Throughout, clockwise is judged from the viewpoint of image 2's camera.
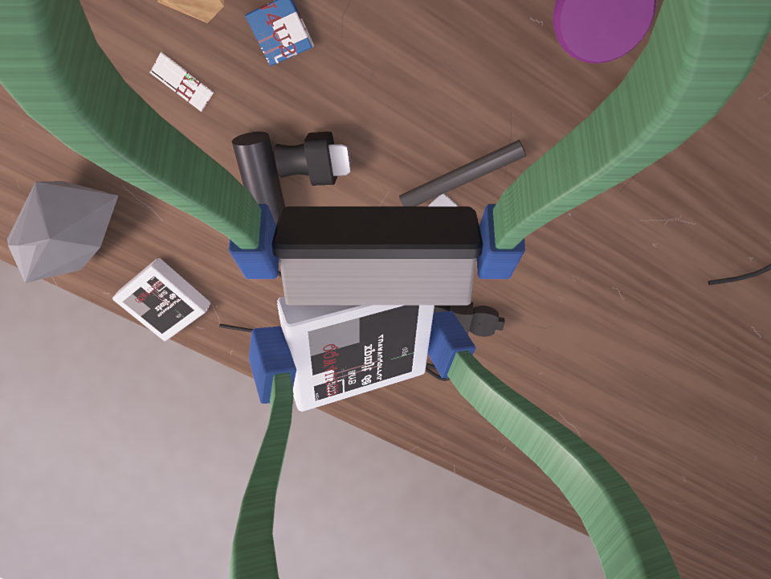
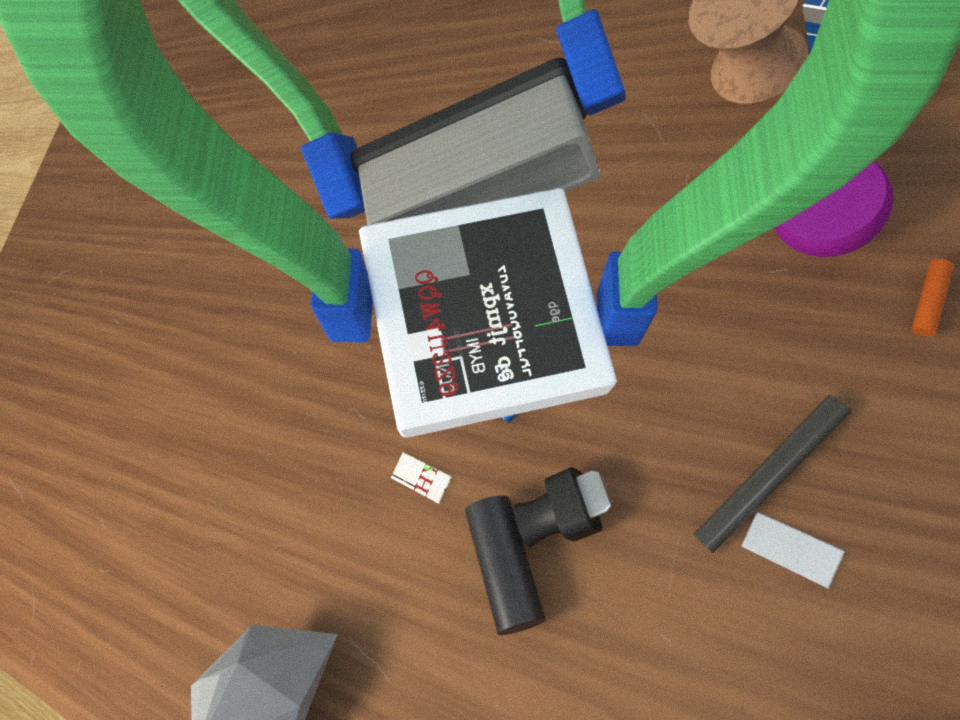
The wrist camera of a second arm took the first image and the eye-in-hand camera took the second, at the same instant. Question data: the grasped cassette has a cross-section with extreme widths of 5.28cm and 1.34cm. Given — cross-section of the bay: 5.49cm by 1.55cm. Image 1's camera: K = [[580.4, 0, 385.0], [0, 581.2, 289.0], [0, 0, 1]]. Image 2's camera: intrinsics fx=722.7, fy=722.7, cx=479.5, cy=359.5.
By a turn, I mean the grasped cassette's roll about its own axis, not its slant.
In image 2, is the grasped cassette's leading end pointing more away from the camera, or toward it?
away
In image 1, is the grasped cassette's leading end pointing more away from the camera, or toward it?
toward
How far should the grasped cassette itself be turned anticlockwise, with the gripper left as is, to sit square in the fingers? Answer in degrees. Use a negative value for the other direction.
2
